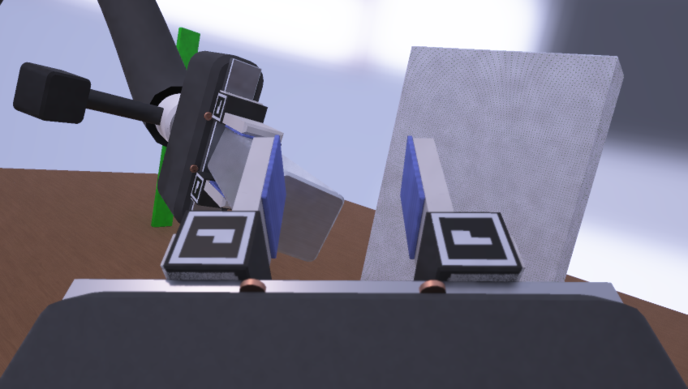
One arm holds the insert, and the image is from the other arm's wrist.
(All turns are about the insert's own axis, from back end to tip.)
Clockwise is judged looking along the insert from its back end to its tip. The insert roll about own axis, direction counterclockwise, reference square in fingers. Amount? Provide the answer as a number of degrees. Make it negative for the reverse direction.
10
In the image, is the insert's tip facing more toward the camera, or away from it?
toward
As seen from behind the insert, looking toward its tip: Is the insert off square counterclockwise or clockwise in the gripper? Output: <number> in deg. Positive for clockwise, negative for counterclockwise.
-10
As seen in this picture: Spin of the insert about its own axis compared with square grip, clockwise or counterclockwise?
clockwise
